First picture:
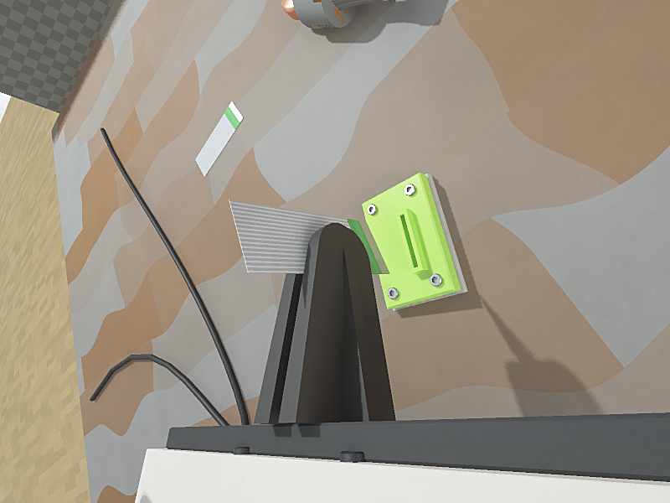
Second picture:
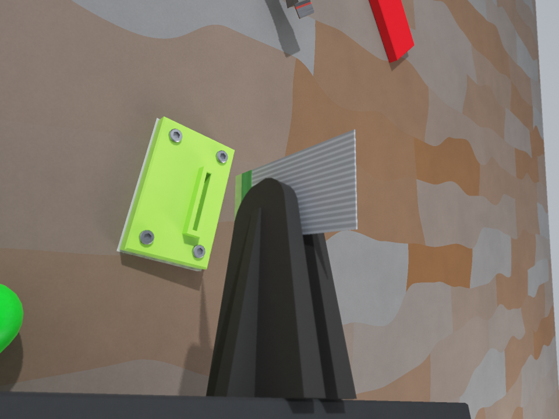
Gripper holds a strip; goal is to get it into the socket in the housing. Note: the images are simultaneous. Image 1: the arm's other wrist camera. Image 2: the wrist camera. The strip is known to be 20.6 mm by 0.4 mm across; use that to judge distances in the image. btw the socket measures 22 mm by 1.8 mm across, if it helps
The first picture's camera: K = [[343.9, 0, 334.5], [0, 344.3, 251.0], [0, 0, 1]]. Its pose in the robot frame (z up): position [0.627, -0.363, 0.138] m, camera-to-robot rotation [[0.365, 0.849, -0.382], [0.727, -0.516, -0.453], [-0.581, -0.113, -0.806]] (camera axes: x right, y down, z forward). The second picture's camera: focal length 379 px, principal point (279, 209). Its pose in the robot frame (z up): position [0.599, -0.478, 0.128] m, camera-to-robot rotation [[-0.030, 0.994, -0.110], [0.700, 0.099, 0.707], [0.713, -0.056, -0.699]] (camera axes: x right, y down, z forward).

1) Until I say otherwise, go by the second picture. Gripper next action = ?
Tilt the strip's tail end 3.6° away from the camera, pivoting on its leading end. Roll it 12.2° clockwise, as seen from its tail end. Shift the strip 5 mm up in the image and 2 mm away from the camera. Then slide it straight in.
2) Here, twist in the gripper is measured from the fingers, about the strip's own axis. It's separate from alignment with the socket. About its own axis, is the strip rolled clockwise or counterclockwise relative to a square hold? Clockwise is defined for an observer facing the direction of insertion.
Counterclockwise
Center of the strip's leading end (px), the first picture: (377, 247)
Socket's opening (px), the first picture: (408, 240)
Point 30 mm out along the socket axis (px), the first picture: (361, 231)
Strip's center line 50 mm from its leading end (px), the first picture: (242, 234)
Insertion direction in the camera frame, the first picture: [0.67, 0.07, 0.74]
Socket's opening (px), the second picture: (202, 201)
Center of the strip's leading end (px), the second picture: (235, 208)
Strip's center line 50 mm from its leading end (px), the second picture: (351, 179)
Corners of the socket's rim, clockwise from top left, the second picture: (207, 172), (211, 174), (197, 231), (192, 229)
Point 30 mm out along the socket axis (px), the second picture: (248, 190)
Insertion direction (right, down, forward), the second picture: [-0.63, 0.09, 0.77]
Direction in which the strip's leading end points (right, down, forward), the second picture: [-0.57, 0.12, 0.81]
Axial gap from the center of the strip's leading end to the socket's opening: 24 mm
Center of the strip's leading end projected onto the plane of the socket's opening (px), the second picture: (200, 214)
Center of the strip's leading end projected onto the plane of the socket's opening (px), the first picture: (412, 252)
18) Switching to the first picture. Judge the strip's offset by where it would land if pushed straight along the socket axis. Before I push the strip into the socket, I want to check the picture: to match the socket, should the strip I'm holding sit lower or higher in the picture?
higher
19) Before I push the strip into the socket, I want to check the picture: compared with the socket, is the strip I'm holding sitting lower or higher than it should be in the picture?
lower
